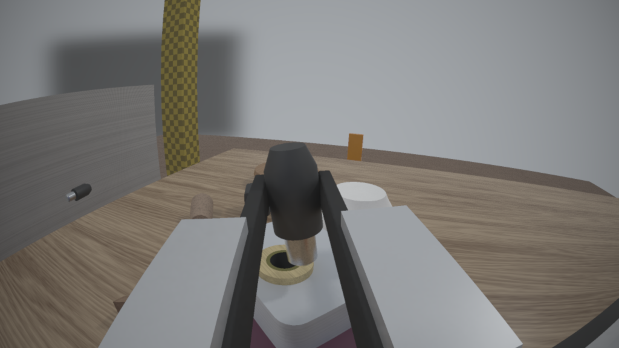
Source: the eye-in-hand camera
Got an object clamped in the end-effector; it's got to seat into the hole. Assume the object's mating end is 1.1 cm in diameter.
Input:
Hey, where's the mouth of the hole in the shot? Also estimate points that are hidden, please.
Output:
(284, 260)
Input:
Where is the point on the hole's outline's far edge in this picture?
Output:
(284, 252)
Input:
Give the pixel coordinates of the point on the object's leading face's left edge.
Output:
(292, 261)
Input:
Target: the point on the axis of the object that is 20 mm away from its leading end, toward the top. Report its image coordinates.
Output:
(296, 211)
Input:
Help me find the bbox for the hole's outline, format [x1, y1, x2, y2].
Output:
[269, 252, 298, 268]
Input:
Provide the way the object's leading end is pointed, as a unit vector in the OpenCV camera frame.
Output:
[0.10, 0.94, 0.33]
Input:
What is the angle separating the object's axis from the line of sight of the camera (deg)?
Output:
54.1
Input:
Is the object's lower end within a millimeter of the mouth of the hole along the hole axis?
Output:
no
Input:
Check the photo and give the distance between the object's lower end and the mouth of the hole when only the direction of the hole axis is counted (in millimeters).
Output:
7
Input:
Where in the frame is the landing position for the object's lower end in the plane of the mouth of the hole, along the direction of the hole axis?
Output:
(302, 274)
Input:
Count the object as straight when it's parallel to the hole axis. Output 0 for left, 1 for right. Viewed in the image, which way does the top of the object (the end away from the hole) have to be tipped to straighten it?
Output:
1
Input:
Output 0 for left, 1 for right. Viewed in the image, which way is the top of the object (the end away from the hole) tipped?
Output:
0
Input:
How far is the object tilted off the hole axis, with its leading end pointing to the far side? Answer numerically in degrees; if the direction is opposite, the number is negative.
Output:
+0.3
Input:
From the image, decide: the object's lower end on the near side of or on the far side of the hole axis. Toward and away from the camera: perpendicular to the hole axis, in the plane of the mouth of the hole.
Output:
near side
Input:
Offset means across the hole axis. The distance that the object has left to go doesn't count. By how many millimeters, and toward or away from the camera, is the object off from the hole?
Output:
9 mm toward the camera.
